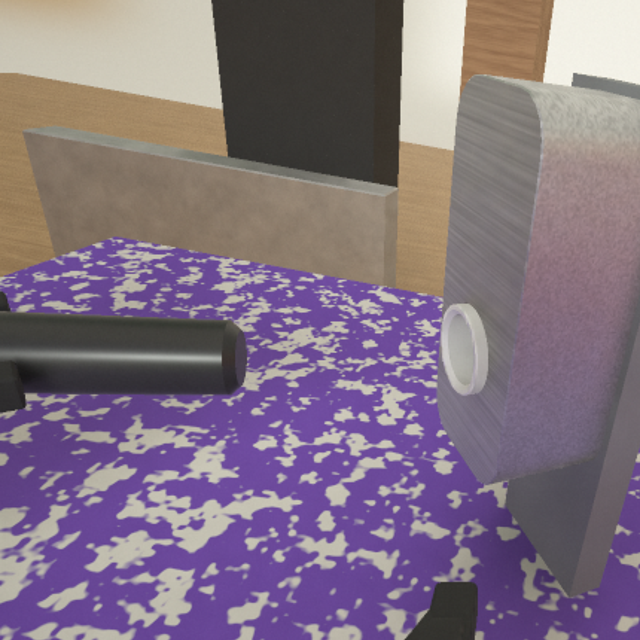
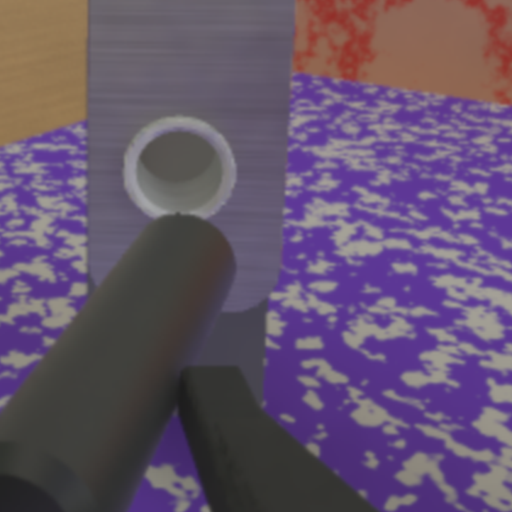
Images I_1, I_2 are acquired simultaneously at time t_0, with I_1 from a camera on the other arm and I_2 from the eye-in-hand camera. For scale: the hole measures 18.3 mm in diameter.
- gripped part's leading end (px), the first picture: [241, 358]
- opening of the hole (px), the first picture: [457, 350]
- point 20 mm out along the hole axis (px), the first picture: [379, 358]
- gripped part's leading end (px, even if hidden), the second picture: [187, 256]
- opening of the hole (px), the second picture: [179, 174]
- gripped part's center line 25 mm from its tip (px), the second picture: [141, 330]
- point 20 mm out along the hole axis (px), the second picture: [182, 208]
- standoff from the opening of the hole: 49.4 mm
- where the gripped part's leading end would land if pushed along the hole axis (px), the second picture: [177, 157]
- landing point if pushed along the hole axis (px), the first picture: [457, 337]

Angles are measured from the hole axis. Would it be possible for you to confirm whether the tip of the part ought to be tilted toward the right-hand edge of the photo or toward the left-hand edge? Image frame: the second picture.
It ought to be tilted toward the left-hand edge.

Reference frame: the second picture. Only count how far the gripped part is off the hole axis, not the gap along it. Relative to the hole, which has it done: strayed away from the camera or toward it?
toward

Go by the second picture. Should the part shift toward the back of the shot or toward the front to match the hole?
Toward the back

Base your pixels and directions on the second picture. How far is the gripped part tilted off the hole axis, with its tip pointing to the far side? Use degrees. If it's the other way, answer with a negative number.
2

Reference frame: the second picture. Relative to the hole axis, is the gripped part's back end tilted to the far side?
no

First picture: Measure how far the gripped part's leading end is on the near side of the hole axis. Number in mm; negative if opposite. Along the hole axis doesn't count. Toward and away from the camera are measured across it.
1.5

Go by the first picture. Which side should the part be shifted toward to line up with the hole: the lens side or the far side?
the far side
